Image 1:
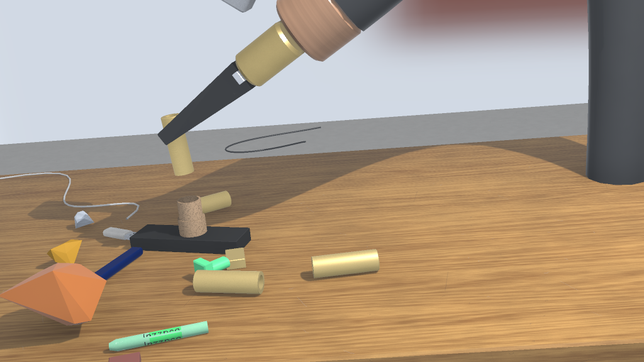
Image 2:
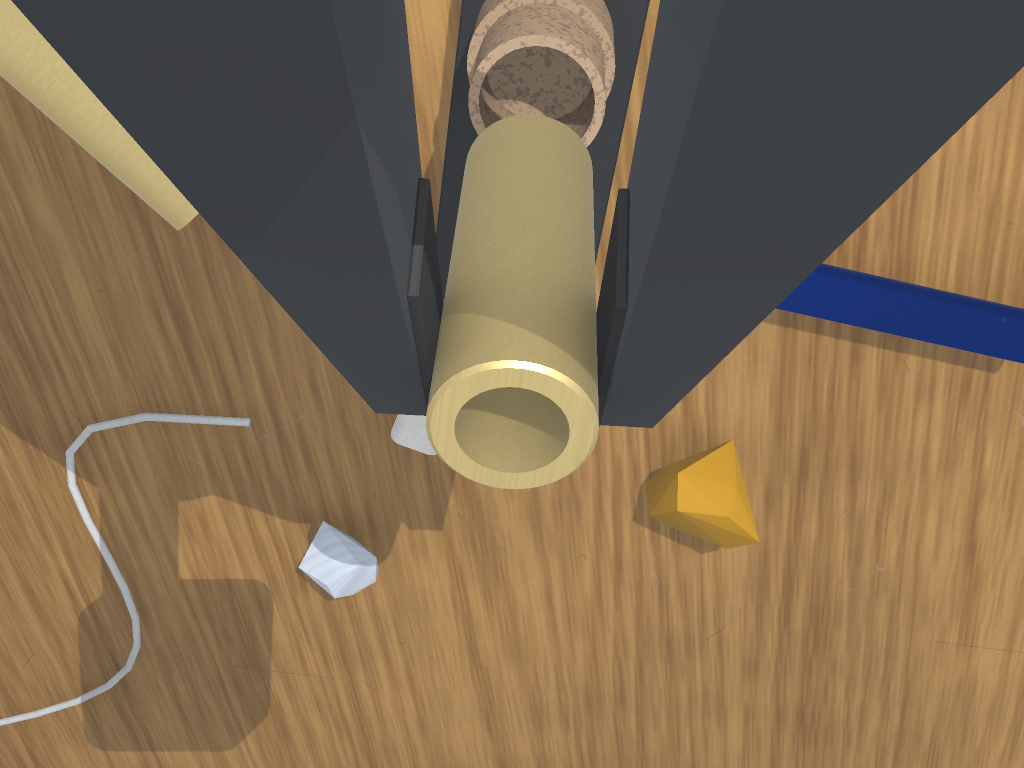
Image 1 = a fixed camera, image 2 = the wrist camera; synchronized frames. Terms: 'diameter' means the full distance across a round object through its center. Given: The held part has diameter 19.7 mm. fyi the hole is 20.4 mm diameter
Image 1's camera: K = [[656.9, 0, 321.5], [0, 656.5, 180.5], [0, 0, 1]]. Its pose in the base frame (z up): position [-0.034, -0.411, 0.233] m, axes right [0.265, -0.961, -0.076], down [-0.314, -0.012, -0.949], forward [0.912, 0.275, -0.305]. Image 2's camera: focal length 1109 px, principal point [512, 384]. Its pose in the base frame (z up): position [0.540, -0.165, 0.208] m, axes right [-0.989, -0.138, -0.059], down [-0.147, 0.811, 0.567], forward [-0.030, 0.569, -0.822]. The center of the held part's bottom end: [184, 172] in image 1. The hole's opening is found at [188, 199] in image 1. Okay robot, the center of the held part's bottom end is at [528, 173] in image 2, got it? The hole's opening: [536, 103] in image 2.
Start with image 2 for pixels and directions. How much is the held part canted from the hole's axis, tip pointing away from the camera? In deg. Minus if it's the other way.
-5.1

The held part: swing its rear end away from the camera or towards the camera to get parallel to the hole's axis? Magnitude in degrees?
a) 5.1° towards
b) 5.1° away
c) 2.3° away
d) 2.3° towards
a

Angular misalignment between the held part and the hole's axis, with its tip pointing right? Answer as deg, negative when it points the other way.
-1.3
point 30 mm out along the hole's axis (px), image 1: [184, 171]
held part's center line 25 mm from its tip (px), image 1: [178, 148]
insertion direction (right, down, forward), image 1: [0.08, 0.95, 0.31]
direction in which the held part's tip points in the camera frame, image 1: [0.17, 0.94, 0.30]
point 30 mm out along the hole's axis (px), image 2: [528, 174]
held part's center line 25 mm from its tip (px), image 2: [522, 263]
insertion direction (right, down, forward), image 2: [0.06, -0.57, 0.82]
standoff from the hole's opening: 28.9 mm
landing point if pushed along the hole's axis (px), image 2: [536, 105]
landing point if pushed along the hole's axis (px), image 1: [188, 199]
